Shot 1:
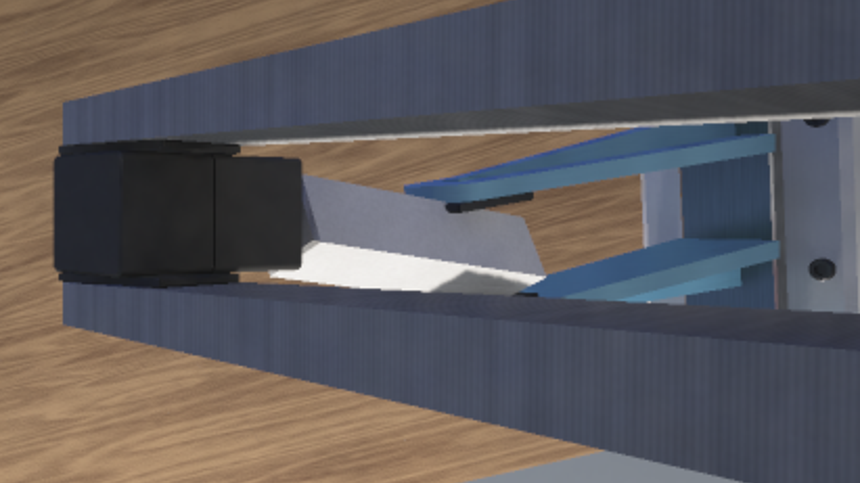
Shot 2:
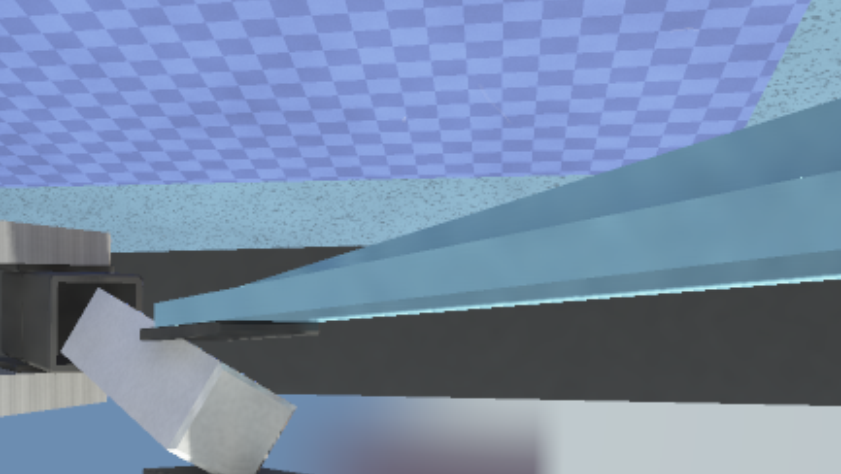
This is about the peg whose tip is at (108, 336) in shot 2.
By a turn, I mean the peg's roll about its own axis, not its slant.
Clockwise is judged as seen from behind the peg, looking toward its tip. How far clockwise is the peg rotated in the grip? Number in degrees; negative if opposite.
29

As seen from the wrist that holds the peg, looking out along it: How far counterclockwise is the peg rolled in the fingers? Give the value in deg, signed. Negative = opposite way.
-29

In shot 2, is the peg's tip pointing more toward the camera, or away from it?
Away

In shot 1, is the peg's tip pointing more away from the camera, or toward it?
Toward

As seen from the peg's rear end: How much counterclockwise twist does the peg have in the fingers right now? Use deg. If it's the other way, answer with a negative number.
-29
